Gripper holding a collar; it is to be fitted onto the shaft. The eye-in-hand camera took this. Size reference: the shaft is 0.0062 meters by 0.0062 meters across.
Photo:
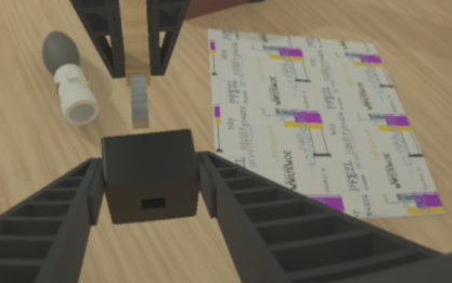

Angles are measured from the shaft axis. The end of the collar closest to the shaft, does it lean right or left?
It leans left.

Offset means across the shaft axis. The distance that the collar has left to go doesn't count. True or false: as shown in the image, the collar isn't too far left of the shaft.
True

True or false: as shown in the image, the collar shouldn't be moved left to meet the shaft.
False

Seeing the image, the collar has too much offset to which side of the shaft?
The right
